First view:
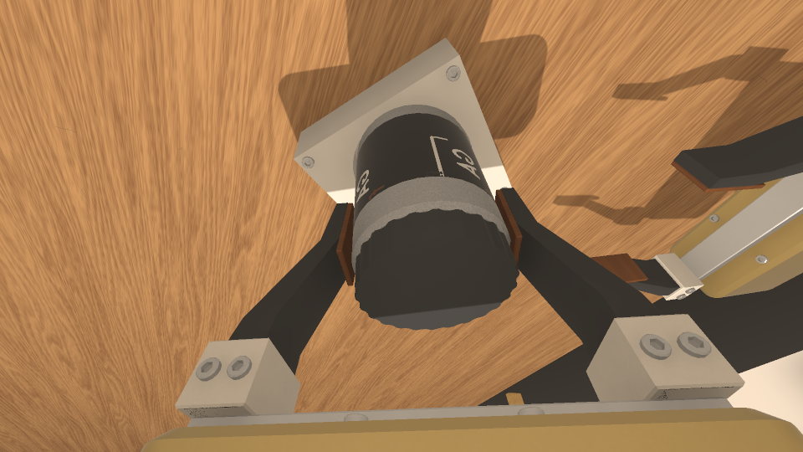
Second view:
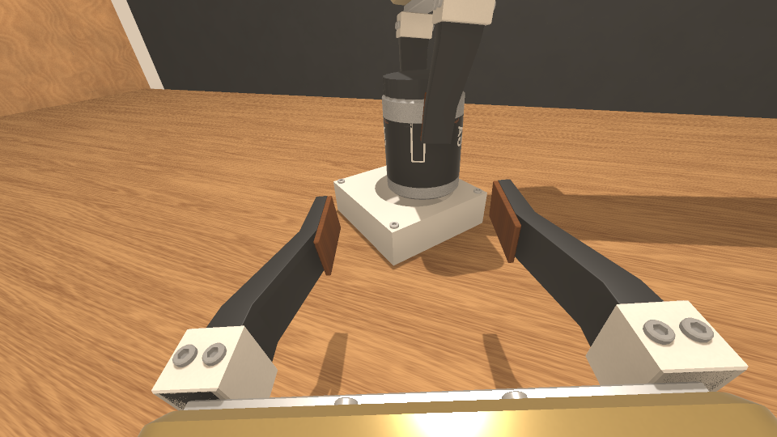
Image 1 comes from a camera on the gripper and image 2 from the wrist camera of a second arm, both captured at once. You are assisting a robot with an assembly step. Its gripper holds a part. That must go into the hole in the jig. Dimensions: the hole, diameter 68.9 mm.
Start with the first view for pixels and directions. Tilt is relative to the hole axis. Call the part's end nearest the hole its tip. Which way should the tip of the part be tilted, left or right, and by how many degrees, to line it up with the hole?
Left, 2 degrees
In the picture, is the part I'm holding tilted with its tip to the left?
No
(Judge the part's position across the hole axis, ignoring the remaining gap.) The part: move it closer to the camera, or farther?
Farther
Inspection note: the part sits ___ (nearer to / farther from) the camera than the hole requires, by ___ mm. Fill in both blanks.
Nearer to, 7.5 mm
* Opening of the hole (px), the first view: [413, 167]
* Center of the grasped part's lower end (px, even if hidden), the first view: [412, 157]
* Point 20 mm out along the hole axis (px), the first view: [418, 188]
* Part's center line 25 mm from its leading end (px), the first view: [417, 184]
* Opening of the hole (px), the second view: [414, 186]
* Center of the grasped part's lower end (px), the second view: [422, 184]
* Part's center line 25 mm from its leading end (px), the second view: [422, 156]
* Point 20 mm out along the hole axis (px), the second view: [414, 164]
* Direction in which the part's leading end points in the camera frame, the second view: [0.06, 0.85, 0.53]
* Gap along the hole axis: 1.1 mm
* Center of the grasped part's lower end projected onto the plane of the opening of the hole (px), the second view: [422, 185]
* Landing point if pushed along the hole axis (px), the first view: [412, 156]
